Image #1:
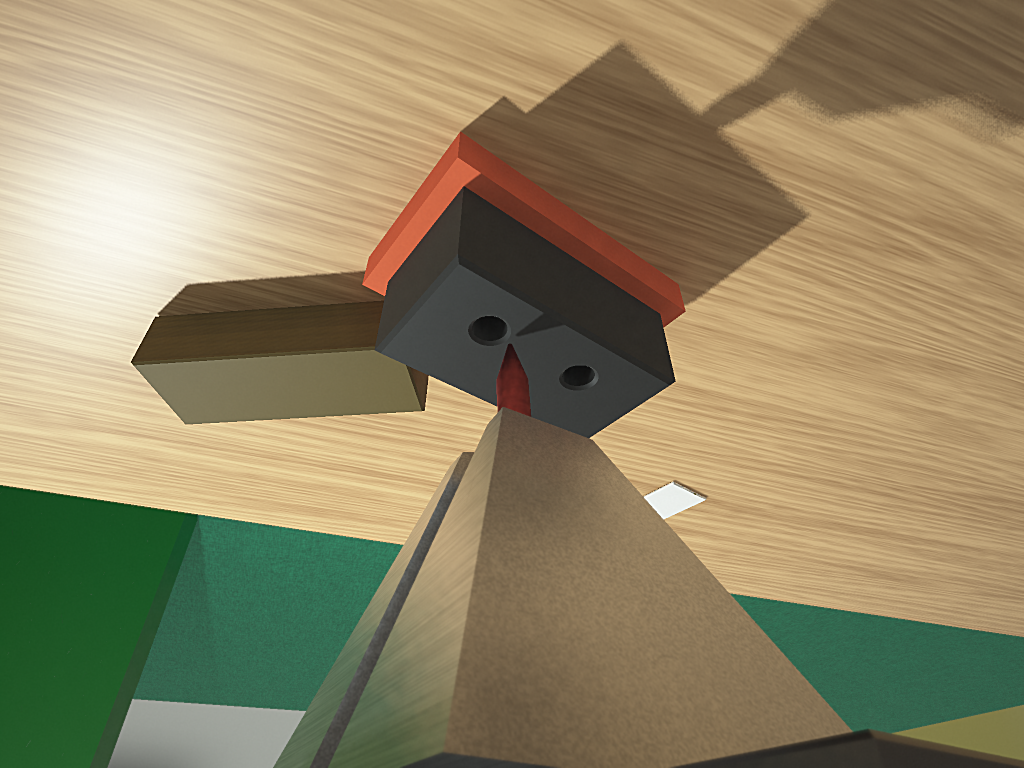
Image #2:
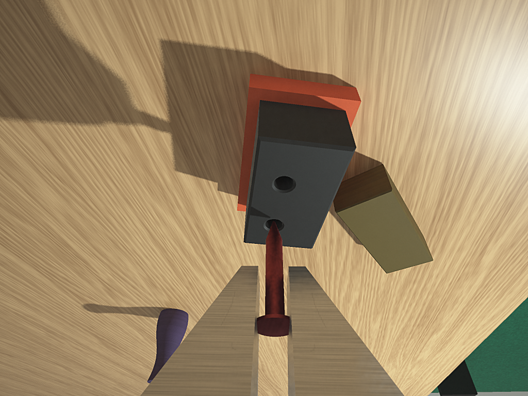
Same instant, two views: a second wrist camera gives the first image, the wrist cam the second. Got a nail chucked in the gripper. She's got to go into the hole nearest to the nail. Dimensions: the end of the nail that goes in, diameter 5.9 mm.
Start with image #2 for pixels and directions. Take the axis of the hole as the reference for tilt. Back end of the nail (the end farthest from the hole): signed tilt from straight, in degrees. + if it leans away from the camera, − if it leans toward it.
-3°

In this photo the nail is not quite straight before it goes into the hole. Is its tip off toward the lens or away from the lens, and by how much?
Away from the lens, 3°

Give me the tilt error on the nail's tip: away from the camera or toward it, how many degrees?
Away from the camera, 3°

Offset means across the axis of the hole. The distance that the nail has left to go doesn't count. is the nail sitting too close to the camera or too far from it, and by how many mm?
too close to the camera, 4 mm
